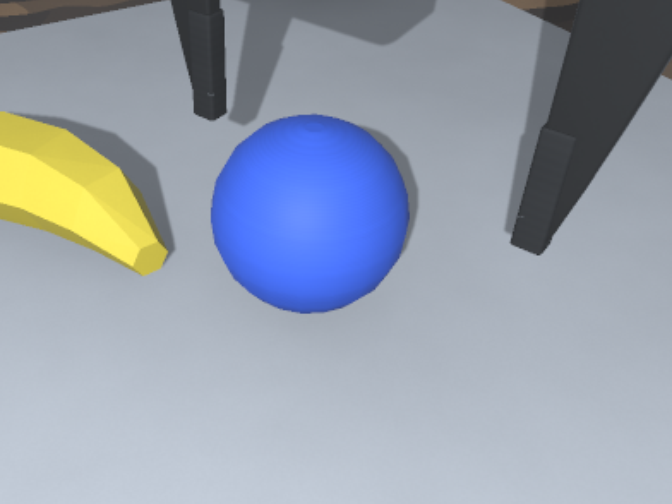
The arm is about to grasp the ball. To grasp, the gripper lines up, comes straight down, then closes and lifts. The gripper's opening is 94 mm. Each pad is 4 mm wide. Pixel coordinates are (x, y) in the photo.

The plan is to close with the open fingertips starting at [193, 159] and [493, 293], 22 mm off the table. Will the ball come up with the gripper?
Yes
